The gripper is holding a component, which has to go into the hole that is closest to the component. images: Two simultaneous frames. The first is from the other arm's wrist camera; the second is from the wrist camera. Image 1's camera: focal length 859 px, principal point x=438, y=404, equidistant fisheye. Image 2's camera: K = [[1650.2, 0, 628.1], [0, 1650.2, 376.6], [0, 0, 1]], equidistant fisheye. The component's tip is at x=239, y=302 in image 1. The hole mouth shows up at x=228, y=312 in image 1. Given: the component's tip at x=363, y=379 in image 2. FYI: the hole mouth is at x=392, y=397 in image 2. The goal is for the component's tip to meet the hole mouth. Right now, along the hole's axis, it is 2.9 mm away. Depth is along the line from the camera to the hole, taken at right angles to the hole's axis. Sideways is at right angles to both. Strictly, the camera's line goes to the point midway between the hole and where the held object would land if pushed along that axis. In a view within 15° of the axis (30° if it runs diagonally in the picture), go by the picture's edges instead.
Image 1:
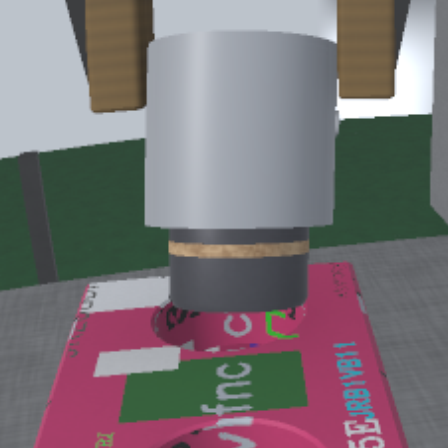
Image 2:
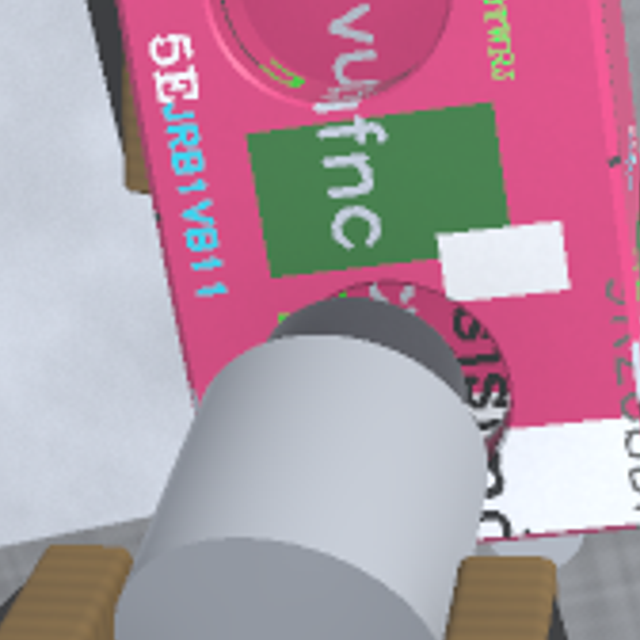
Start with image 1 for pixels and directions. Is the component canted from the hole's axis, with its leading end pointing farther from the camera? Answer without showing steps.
no
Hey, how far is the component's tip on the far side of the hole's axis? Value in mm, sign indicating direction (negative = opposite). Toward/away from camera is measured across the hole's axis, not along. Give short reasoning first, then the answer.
Image 1: leading end at x=239, y=302, hole at x=228, y=312
Image 2: leading end at x=363, y=379, hole at x=392, y=397
Let g be the gap along the axis, d the offset away from image 1's camera, and s the offset to the right in image 1
s ≈ 1.6 mm
In image 1 it looks 1.2 mm out along the axis: 0.9 g + 0.44 d = 1.2
In image 2 it looks -3.1 mm across the axis (right is positive): 0.58 d - 0.81 s = -3.1
Solving: g = 2.9 mm, d = -3.1 mm
Answer: -3.1
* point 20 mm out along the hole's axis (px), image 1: x=217, y=179
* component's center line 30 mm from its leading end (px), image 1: x=242, y=85
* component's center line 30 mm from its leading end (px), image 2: x=293, y=612
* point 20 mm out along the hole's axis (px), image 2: x=354, y=480
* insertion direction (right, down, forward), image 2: [0.03, -0.33, 0.95]
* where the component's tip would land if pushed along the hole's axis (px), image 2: x=369, y=369
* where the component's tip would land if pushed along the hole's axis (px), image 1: x=240, y=321
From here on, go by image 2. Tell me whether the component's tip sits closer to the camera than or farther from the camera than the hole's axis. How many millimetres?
closer, 1.5 mm
